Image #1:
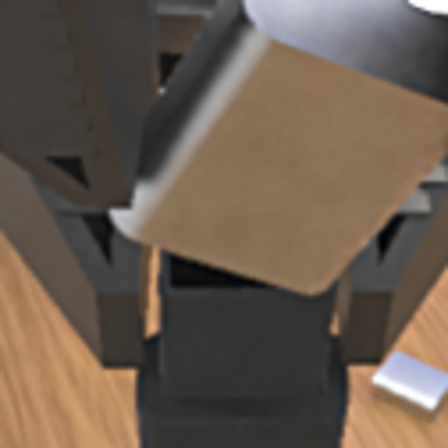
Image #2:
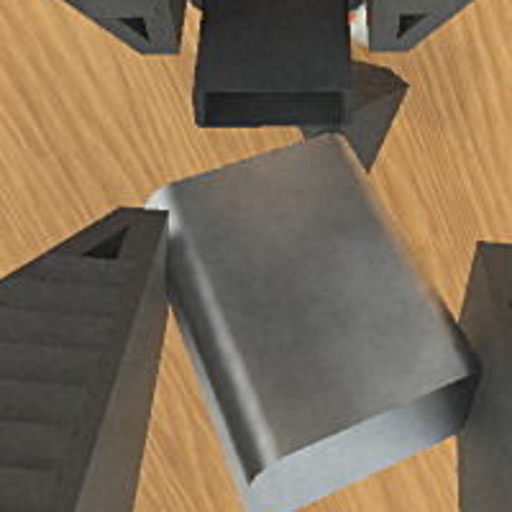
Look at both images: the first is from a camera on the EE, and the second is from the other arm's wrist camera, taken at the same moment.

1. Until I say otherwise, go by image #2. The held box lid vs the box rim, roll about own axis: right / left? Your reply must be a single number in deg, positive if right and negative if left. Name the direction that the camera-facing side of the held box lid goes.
4
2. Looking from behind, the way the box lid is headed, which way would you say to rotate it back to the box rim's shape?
Counterclockwise.
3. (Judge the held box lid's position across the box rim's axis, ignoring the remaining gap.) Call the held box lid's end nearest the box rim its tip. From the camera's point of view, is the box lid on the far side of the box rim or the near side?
The far side
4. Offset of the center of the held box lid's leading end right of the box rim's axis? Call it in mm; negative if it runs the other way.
-2
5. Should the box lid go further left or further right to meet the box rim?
right
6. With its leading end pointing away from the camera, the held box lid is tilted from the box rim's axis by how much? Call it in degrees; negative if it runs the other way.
2
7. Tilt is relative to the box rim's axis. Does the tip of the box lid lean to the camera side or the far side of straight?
It leans to the far side, by 2°.
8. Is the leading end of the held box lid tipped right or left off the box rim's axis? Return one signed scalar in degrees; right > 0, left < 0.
-24
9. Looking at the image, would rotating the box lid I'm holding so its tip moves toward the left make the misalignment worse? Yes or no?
Yes
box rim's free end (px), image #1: [248, 264]
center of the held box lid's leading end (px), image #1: [224, 222]
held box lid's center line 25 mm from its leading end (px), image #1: [345, 63]
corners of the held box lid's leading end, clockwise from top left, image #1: [119, 140], [330, 212], [330, 303], [104, 233]
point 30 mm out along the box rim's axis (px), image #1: [256, 70]
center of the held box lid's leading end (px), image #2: [248, 189]
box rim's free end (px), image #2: [273, 108]
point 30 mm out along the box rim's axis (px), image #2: [266, 360]
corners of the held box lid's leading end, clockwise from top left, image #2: [141, 189], [348, 124], [340, 189], [147, 256]
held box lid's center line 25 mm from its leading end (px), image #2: [349, 398]
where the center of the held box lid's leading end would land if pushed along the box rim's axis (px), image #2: [252, 118]
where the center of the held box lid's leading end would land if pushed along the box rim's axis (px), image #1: [223, 279]
